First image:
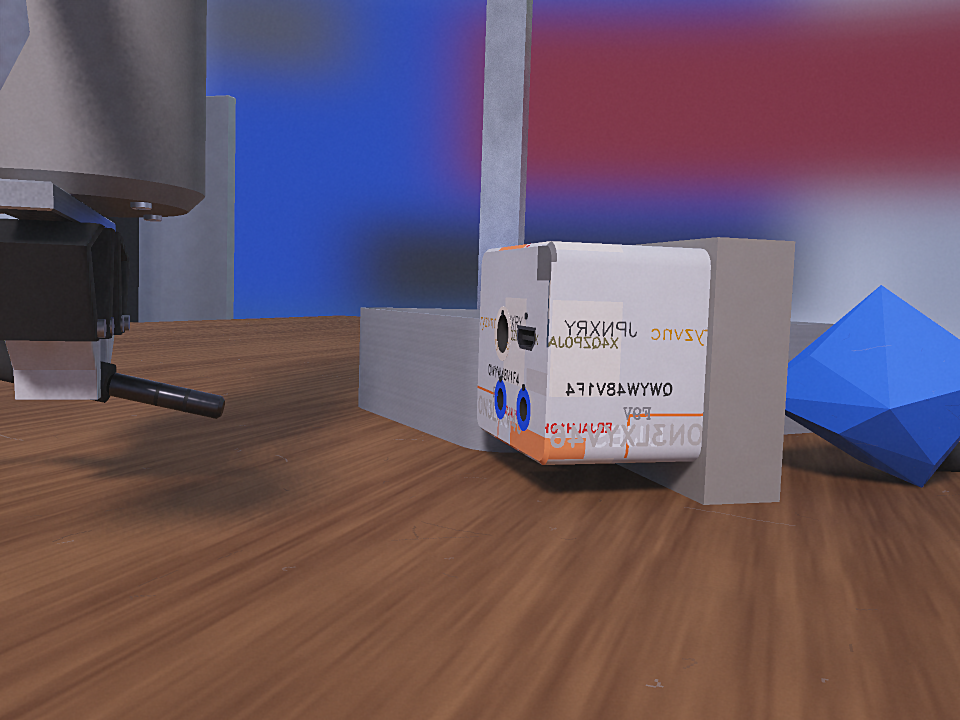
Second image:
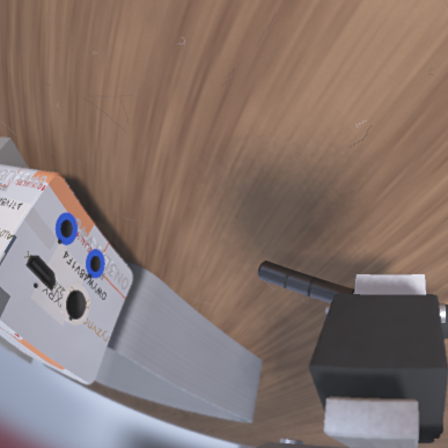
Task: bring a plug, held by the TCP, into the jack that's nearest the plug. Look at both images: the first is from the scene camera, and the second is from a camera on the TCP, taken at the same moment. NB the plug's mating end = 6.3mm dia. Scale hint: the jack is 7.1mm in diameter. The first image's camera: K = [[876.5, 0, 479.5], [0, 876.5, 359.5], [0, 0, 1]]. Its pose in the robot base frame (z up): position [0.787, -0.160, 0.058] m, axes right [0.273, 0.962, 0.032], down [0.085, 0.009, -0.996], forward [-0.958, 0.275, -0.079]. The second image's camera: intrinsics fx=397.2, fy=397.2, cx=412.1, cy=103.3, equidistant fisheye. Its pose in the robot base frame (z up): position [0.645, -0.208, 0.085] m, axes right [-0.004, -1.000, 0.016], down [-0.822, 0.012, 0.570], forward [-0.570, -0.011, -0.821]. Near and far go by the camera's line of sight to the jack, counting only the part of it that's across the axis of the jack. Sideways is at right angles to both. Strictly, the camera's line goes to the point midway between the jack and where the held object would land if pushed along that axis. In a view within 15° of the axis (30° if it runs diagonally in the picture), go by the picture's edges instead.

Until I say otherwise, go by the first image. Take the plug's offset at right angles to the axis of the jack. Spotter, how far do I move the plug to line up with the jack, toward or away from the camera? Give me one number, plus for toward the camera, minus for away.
+5.1 mm
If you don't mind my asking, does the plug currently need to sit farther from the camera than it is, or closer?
closer
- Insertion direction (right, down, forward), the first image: [0.96, 0.01, 0.27]
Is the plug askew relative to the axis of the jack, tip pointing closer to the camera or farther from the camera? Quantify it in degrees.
Closer, 7 deg
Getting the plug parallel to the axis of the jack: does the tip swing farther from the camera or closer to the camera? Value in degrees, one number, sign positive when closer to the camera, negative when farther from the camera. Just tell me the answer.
-7
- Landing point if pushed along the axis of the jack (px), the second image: (73, 237)
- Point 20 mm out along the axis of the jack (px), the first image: (456, 409)
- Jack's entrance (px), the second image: (66, 228)
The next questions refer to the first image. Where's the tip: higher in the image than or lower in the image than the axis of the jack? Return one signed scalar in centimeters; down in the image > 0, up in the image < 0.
-0.08
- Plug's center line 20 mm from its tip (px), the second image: (321, 289)
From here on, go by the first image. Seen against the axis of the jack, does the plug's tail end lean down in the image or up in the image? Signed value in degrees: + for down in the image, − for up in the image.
-13
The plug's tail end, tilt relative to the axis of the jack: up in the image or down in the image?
Up
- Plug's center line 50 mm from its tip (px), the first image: (31, 366)
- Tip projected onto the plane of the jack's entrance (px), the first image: (517, 406)
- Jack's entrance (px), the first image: (523, 409)
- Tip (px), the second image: (260, 268)
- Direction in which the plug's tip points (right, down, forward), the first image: [0.96, 0.23, 0.13]
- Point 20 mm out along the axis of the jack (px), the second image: (100, 236)
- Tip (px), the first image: (222, 408)
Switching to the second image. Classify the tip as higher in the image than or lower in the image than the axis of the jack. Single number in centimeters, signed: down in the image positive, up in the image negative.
+0.27
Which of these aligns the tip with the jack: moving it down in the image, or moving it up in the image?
Up
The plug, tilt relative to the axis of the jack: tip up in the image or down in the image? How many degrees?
Up, 15 deg
